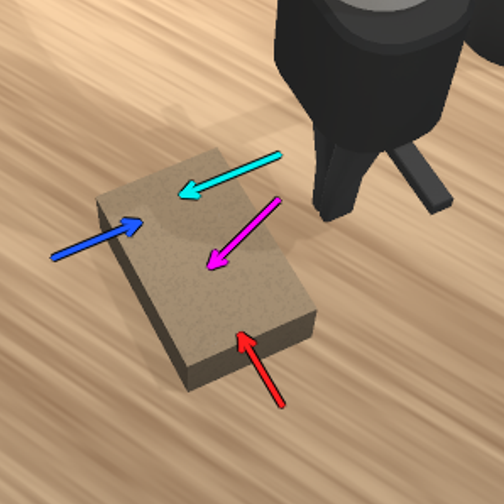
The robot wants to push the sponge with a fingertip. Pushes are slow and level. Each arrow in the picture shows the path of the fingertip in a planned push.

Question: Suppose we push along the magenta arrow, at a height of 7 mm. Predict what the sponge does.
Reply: It slides along with almost no turn.
